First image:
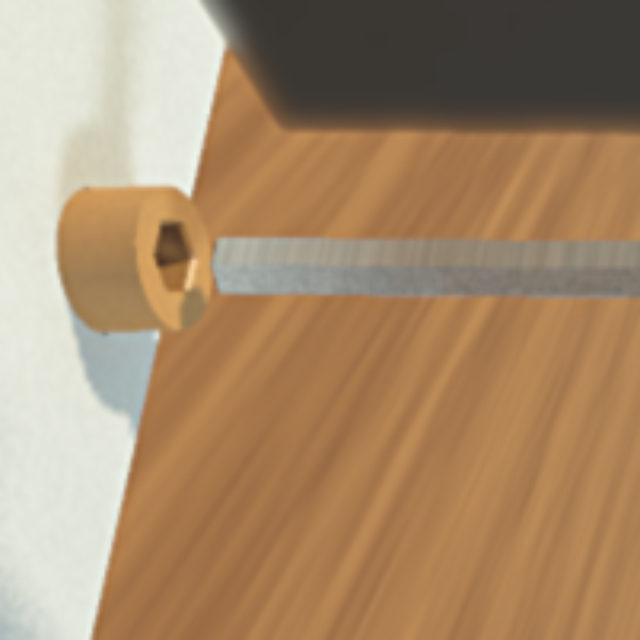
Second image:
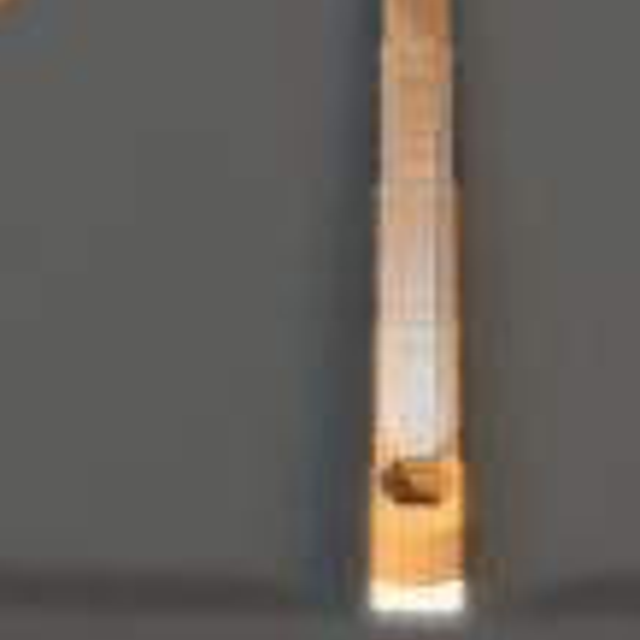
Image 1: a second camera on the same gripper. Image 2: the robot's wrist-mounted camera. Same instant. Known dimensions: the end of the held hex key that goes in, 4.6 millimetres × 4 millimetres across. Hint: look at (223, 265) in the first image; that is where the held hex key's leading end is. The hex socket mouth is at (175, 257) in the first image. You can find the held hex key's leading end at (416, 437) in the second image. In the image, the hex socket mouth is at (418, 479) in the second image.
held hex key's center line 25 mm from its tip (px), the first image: (566, 269)
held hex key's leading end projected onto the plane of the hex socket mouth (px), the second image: (418, 465)
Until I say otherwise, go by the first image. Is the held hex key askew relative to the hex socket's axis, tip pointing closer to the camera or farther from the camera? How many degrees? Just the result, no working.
0 deg
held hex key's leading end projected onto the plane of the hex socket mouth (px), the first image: (184, 267)
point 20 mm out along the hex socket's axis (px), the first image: (452, 246)
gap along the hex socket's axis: 2.8 mm
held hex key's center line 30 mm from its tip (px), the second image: (416, 80)
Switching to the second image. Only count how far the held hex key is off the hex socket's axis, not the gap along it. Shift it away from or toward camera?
Toward
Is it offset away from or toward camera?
Away
